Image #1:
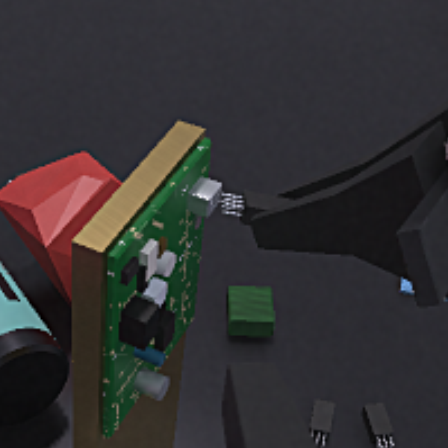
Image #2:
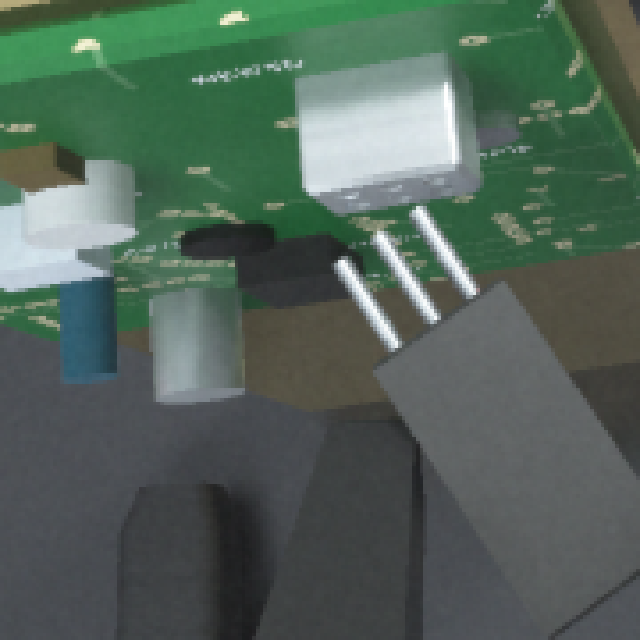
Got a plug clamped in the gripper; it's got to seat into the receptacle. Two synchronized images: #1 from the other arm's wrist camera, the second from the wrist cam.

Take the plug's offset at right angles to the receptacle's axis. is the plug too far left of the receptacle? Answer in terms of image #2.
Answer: yes
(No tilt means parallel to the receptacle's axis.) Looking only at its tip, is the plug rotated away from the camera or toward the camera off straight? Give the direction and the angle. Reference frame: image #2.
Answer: Toward the camera, 6°
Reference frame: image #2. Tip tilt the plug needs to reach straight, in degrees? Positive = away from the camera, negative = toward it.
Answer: +6°
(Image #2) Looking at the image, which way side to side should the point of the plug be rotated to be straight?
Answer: Right
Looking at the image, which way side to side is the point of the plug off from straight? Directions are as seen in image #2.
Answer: Left
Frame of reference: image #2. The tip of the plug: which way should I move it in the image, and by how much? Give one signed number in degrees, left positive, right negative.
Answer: -28°
